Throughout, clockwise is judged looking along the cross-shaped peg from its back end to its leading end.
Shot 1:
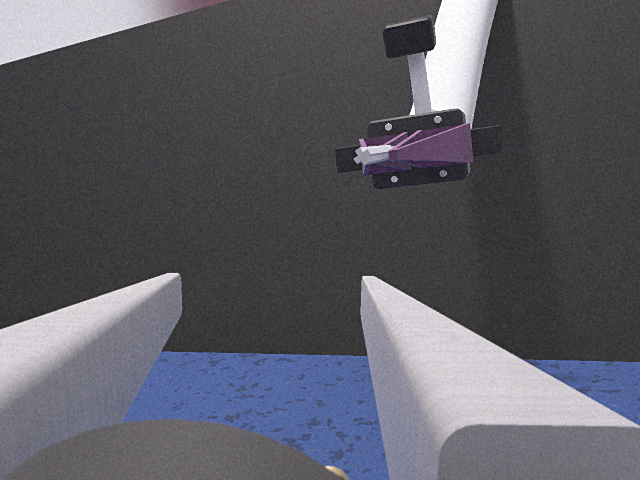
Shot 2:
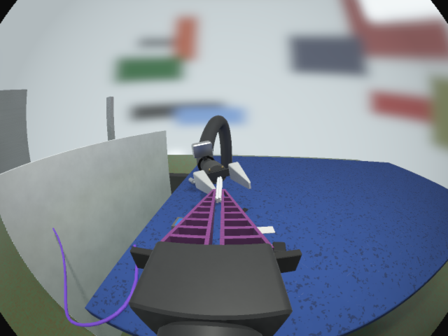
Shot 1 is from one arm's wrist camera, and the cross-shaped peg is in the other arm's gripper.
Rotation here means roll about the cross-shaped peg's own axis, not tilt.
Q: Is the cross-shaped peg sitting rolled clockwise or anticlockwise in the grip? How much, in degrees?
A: 26.7° clockwise

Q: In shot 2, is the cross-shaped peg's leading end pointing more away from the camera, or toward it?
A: away
